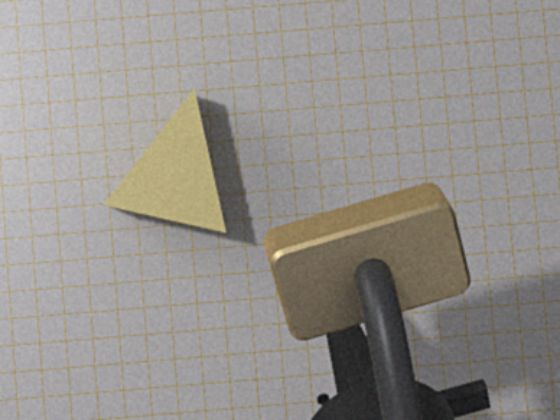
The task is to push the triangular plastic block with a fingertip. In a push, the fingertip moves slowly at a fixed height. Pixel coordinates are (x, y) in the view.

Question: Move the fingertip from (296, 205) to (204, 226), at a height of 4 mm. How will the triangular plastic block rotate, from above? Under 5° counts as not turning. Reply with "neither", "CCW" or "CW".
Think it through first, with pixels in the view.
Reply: In the view, it goes mostly left.
The center of mass is at (175, 176).
The push's line passes below the center of mass.
Pushing left, below the center of mass, turns it clockwise.
Answer: CW
